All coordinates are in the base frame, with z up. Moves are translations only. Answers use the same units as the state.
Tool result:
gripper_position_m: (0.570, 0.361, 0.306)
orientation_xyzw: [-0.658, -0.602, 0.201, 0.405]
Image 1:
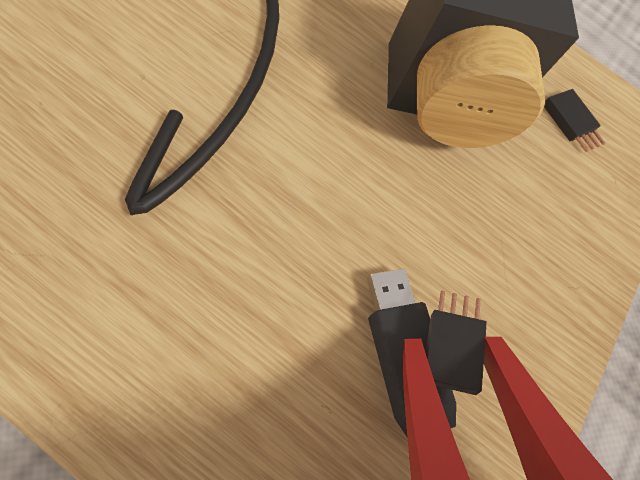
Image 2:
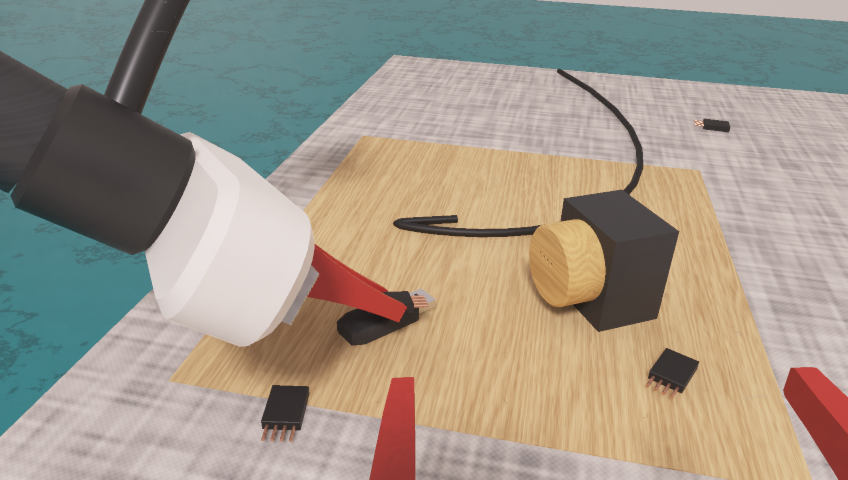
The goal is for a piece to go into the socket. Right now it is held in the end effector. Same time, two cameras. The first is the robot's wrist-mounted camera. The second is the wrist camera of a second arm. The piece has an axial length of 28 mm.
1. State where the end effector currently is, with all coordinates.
(0.570, 0.361, 0.306)
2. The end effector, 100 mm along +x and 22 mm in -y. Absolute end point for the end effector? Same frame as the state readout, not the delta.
(0.670, 0.339, 0.306)
